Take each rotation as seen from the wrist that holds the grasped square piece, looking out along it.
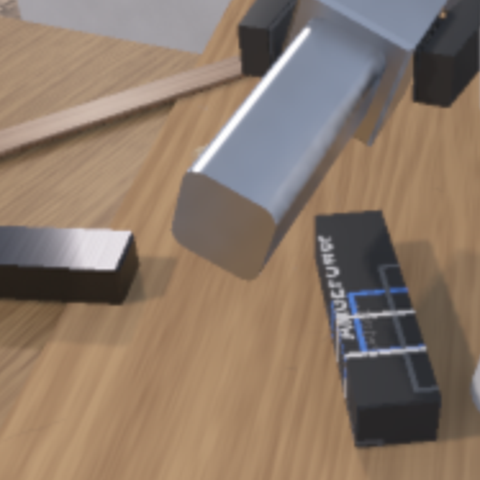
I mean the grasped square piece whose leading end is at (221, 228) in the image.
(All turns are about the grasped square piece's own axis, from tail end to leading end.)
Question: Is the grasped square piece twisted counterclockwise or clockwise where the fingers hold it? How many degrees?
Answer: counterclockwise, 22°
